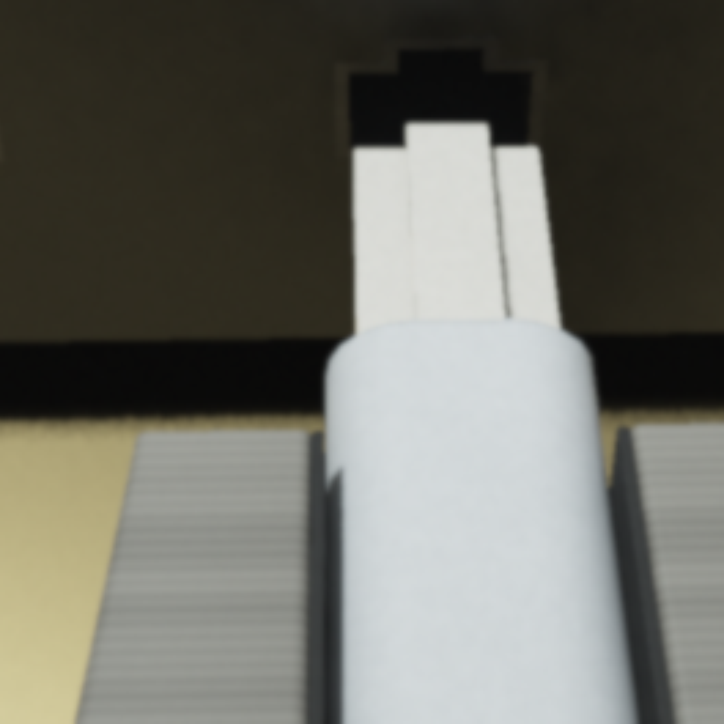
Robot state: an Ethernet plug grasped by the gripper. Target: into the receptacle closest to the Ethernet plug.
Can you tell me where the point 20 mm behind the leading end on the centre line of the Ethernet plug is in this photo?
[463, 465]
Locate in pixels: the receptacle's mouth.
[439, 109]
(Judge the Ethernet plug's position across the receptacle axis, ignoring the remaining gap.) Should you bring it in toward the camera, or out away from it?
Out away from it
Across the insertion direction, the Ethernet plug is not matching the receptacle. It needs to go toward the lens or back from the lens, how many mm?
Back from the lens, 1 mm.
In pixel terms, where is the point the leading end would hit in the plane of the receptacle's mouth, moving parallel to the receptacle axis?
[439, 99]
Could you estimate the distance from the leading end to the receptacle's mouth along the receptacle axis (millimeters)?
7
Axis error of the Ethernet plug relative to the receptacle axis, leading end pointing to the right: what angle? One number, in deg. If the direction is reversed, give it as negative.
0
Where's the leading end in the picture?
[444, 180]
